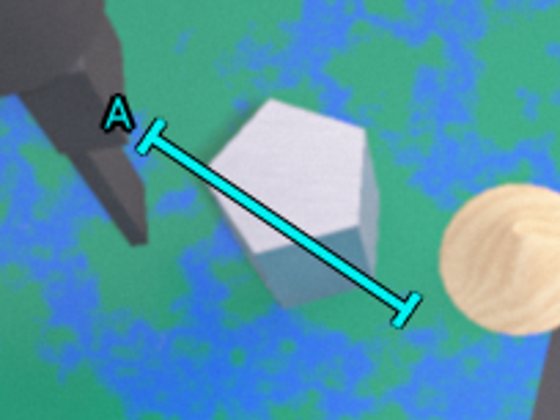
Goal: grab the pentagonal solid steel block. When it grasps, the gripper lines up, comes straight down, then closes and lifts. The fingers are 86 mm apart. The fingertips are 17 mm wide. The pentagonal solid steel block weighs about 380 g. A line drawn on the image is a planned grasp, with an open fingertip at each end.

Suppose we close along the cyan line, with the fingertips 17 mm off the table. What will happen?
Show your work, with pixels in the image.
Open fingertips: [150, 136] and [406, 310]
Way in: clear.
The fingers overlap it by 26 mm from their tips.
Width at the pads: 39 mm
Once gripped, the pads press on it head-on.
Weight: about 380 g
Center of mass: [302, 208], 6 mm horizontally from the middle of where it's gripped
The pads can hold that.
Answer: It's held firmly, and lifts cleanly.
